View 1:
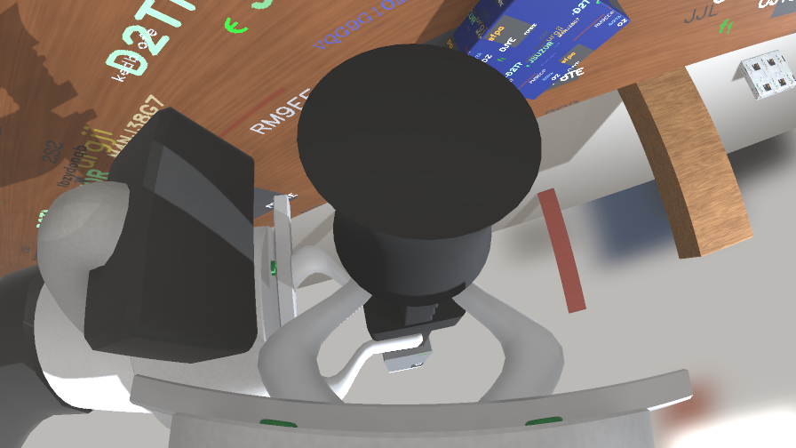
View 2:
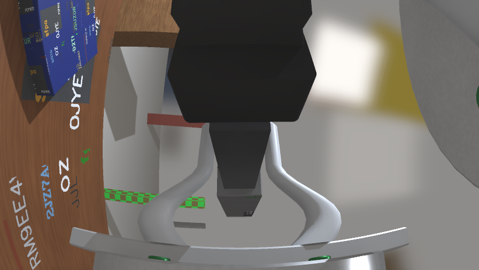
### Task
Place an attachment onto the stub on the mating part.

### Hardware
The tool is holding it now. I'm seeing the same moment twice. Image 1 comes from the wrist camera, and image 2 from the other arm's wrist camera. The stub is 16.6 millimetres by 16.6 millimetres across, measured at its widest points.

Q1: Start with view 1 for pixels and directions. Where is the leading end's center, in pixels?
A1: (407, 292)
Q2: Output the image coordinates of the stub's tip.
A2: (406, 300)
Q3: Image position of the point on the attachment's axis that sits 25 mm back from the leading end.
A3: (409, 263)
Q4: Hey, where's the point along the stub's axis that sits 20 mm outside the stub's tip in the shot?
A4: (407, 283)
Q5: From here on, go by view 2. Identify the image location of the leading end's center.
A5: (240, 77)
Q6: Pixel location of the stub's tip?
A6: (239, 104)
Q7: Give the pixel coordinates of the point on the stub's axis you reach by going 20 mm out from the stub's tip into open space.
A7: (239, 51)
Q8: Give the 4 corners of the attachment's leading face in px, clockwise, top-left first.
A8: (194, 46), (284, 45), (300, 122), (182, 123)
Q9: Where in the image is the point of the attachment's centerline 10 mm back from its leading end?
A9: (241, 46)
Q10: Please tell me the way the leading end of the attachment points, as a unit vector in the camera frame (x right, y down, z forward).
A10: [0.00, 0.46, 0.89]
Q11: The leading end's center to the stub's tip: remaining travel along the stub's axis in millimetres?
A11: 11 mm
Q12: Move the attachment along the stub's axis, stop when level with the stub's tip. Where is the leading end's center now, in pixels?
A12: (240, 105)
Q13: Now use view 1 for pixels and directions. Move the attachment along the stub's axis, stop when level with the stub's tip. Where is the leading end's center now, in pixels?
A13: (406, 301)
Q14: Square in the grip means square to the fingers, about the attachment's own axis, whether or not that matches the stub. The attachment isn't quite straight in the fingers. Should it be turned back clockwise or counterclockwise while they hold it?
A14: It should be turned back clockwise, 11 degrees.
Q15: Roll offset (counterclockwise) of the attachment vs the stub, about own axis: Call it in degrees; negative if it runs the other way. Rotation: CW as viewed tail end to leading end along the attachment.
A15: 0
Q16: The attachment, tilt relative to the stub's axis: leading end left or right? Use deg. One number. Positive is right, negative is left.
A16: 0
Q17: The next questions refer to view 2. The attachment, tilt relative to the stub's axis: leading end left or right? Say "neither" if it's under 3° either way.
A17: neither
